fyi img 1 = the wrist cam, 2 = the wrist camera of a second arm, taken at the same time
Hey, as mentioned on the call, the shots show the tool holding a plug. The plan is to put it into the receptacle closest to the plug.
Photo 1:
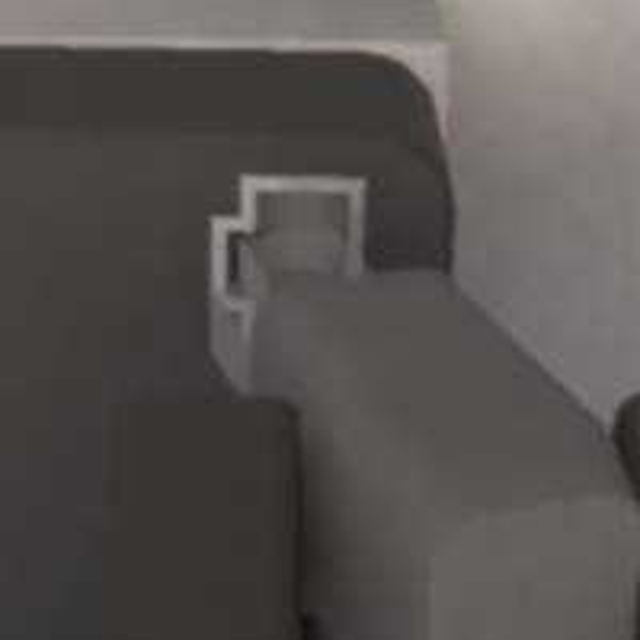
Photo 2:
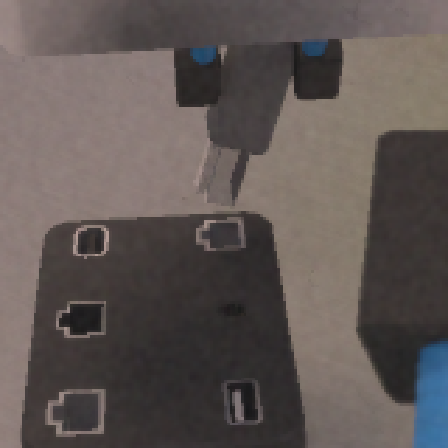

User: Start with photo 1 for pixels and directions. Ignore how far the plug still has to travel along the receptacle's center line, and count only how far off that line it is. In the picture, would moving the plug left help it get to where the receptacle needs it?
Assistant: No

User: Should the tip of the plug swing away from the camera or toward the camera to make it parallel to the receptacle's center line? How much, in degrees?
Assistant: toward, 1°

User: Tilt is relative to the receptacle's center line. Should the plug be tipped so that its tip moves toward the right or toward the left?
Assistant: Its tip should move toward the right.

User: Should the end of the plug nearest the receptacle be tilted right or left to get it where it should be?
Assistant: right

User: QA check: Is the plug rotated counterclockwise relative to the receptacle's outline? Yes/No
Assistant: Yes

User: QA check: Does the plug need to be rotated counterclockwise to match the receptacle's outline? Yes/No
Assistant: No

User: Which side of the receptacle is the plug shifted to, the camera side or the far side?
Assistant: The camera side, 0.8 mm.
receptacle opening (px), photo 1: [301, 266]
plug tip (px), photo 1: [285, 309]
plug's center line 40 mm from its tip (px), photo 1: [518, 604]
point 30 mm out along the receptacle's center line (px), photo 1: [292, 445]
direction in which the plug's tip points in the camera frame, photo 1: [-0.27, -0.36, 0.89]
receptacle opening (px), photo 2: [224, 234]
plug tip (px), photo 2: [218, 192]
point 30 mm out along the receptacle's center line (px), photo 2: [218, 116]
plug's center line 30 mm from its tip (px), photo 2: [254, 76]
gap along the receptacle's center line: 10.5 mm
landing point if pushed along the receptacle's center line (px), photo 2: [220, 232]
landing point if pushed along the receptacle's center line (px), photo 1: [289, 256]
